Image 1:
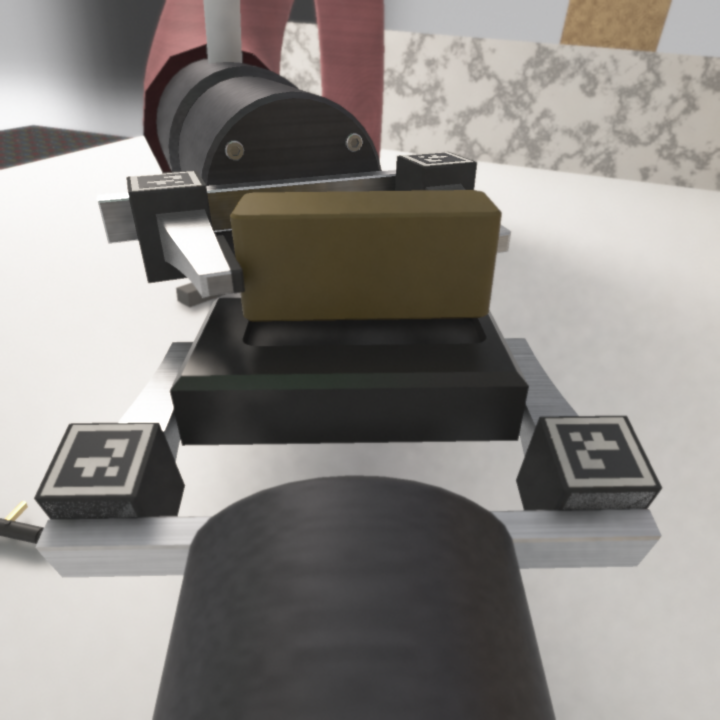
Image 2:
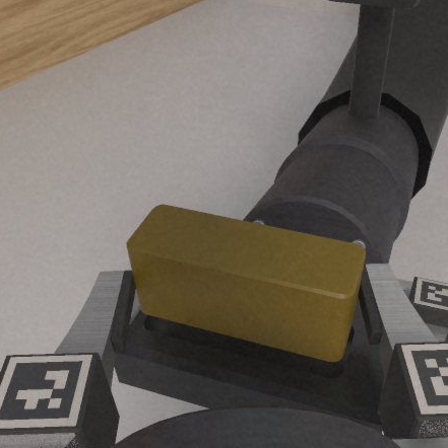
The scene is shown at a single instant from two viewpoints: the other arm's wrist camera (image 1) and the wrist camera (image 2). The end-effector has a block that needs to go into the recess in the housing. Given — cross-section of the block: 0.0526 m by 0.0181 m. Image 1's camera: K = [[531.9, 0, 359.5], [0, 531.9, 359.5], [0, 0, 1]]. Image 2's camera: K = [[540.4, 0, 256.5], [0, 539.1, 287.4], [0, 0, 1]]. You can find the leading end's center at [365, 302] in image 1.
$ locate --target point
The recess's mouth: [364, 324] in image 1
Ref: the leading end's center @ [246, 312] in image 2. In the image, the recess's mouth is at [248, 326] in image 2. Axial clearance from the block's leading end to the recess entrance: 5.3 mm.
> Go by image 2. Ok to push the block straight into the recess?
Yes. It's lined up and straight, so guide it straight in.

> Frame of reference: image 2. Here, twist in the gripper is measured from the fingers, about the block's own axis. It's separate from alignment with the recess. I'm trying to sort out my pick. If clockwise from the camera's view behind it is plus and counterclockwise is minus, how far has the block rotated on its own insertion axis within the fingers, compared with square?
20.4°

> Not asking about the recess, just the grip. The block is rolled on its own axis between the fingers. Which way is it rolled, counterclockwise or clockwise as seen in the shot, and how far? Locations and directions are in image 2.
Clockwise, 20.4°
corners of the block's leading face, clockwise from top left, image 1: [256, 289], [471, 286], [487, 317], [245, 321]
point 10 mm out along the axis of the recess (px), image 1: [364, 283]
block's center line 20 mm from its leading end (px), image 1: [365, 214]
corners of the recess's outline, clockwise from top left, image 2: [170, 280], [356, 324], [341, 381], [139, 328]
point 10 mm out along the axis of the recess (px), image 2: [247, 299]
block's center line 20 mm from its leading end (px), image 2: [245, 253]
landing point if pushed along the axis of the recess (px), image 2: [246, 326]
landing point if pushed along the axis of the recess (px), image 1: [365, 323]
